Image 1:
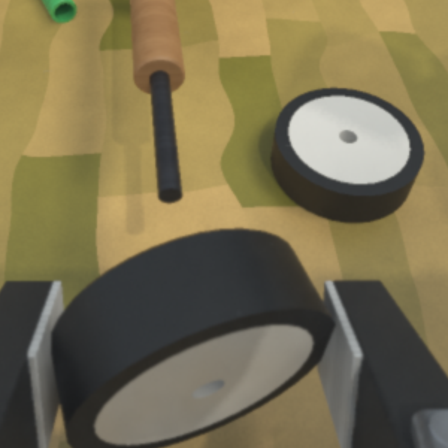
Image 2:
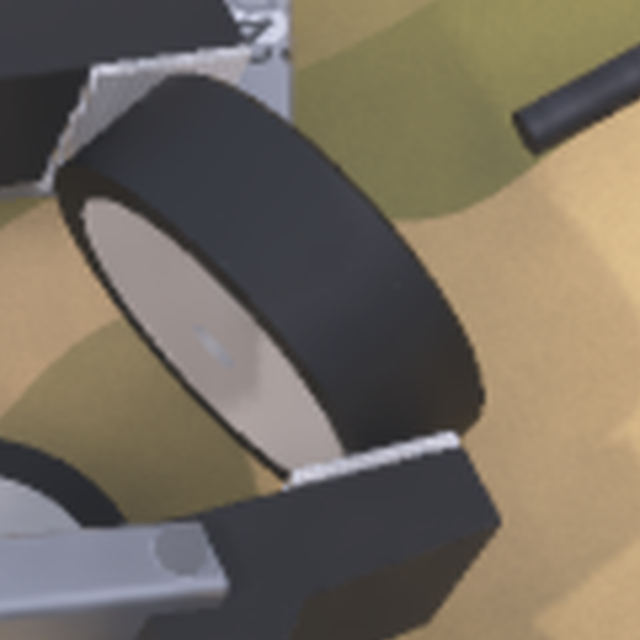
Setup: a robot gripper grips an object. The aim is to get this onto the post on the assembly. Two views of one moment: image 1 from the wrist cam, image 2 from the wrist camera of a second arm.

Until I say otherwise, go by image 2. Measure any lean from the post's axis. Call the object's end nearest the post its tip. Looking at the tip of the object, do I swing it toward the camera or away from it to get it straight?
Toward
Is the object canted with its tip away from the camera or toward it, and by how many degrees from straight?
Tip away from the camera, 6.7°
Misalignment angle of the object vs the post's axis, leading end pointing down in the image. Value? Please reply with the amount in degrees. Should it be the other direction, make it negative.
-12.9
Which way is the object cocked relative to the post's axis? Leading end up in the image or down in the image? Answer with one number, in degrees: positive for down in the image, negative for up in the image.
-12.9
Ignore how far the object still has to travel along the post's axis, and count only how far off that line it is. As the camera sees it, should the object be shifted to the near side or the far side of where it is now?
the near side
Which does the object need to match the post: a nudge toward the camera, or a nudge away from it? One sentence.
It needs a nudge toward the camera.
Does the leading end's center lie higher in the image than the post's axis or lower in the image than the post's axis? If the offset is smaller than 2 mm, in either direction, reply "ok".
ok
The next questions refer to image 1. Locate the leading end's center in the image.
(178,306)
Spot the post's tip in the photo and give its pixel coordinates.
(170,196)
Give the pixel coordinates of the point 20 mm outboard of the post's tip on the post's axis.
(178,289)
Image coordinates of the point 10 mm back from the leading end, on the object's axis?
(198,362)
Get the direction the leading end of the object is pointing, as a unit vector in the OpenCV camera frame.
[-0.33, -0.65, 0.68]
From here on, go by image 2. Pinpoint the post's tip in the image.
(525,134)
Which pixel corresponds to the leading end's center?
(322,247)
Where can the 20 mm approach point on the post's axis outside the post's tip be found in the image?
(347,232)
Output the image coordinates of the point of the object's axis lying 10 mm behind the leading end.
(246,316)
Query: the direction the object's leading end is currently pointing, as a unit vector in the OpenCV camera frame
[0.69, -0.61, 0.38]
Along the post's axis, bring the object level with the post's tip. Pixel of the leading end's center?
(523,137)
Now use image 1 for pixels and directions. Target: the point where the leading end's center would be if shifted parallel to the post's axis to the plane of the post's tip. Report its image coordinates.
(168,199)
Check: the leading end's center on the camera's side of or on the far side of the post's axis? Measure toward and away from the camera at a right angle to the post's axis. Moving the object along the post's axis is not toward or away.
Far side
